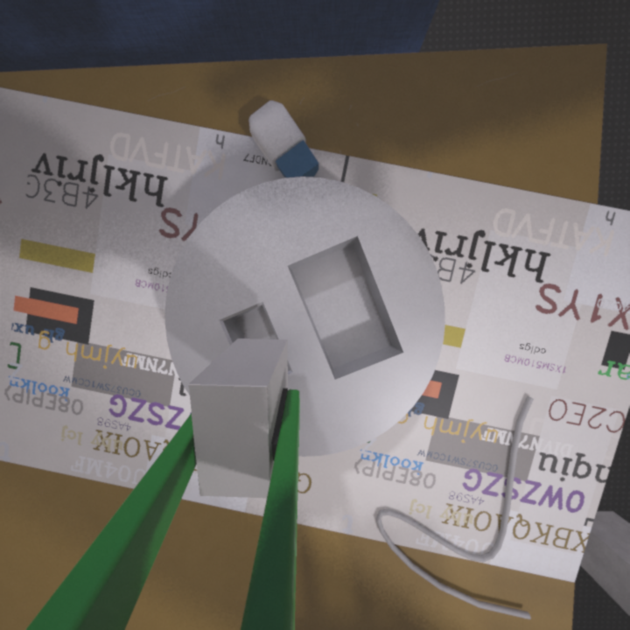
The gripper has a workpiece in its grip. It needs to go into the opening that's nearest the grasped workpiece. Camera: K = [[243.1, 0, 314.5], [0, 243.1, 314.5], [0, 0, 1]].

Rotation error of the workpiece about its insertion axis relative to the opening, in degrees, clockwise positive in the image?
+24

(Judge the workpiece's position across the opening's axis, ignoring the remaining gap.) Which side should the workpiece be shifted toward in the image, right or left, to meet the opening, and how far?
Left, 9 mm

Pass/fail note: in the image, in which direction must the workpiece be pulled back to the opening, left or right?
Left

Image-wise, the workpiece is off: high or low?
Low

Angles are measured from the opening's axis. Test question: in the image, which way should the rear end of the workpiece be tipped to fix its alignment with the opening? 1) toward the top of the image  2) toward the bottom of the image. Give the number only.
1

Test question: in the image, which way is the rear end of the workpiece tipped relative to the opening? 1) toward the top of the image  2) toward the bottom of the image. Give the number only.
2

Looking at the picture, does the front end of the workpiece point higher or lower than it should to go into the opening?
higher
